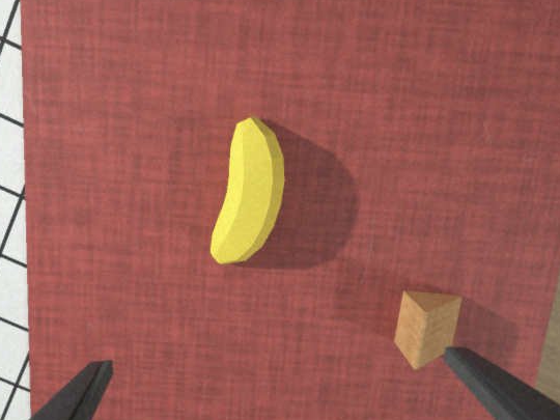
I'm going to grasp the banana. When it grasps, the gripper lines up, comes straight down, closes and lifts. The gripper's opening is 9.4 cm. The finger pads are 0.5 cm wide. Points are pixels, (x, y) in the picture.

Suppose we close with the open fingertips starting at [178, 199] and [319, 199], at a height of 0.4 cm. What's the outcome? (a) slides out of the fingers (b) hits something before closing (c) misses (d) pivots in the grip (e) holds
e
